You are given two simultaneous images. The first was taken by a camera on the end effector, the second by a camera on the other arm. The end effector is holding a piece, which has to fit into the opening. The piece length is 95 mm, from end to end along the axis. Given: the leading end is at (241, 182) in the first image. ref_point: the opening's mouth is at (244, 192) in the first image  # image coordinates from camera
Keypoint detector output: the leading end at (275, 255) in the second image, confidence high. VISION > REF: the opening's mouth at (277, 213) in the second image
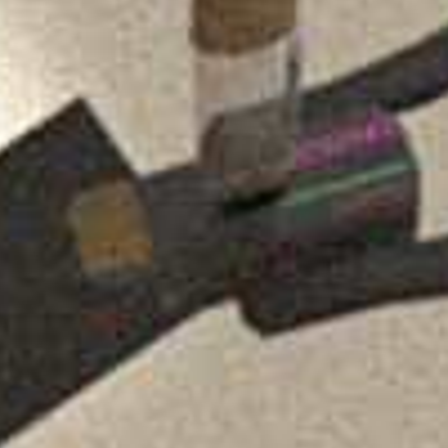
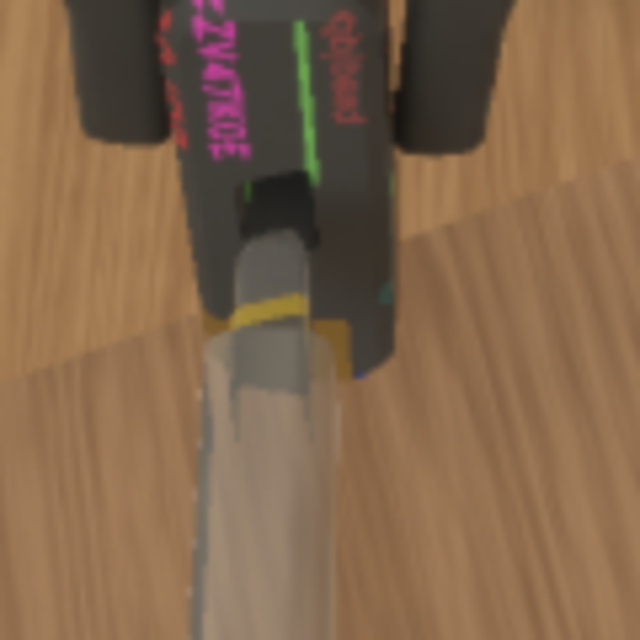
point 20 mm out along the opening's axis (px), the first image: (233, 131)
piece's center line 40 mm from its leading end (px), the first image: (244, 46)
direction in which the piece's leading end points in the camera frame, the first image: [0.00, 0.46, 0.89]
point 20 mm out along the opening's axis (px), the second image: (264, 447)
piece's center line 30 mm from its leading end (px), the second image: (264, 612)
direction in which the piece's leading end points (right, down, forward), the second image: [0.01, -0.76, 0.65]
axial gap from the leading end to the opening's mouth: 3.7 mm
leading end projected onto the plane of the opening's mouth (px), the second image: (277, 214)
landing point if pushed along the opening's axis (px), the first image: (244, 192)
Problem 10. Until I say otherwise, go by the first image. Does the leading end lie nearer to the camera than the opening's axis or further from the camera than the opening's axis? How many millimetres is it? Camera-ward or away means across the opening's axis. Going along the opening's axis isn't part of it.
0.0 mm
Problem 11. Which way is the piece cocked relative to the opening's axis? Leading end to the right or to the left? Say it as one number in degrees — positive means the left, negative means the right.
4
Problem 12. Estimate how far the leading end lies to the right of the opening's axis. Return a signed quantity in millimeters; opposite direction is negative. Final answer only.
-0.1
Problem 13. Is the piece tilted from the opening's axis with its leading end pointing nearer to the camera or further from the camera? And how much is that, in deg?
further, 1°
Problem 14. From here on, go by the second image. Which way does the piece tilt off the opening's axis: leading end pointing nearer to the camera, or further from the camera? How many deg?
further, 4°
